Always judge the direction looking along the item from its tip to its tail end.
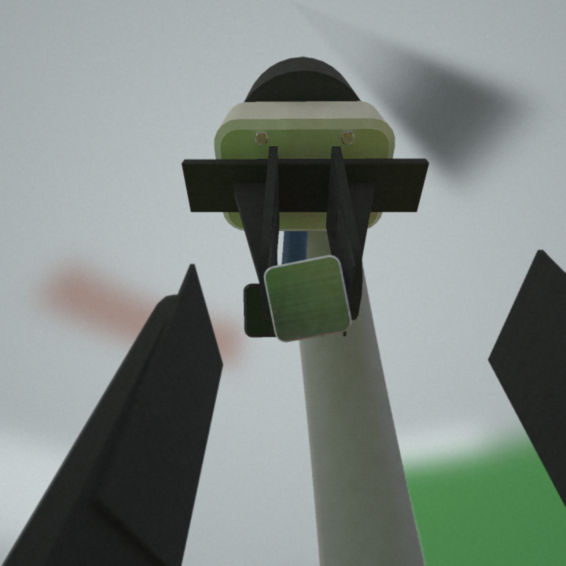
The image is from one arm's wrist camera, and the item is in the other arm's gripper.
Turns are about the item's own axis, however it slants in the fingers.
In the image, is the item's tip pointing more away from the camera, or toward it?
Toward
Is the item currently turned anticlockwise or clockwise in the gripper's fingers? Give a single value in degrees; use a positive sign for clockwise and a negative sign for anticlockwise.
-12
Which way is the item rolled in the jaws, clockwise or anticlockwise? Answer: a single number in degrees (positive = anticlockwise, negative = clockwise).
12
